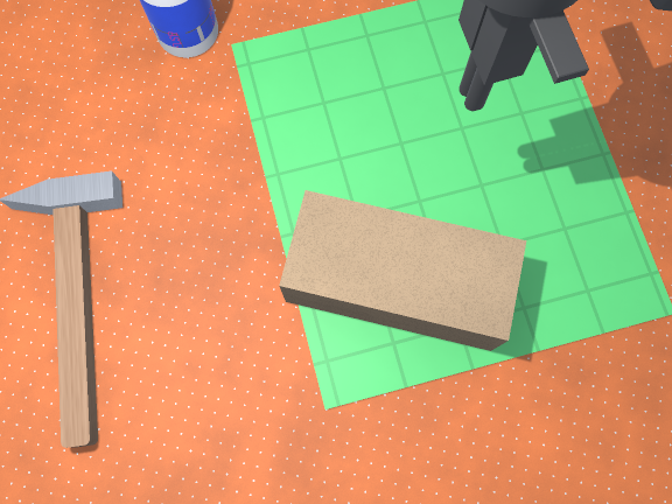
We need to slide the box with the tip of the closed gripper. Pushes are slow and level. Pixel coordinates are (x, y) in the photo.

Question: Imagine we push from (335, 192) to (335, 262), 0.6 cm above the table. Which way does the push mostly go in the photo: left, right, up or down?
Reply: down

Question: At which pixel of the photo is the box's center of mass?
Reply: (400, 272)

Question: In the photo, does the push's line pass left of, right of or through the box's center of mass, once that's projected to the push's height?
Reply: Left of it

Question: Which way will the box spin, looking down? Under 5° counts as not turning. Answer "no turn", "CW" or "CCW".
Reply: CCW
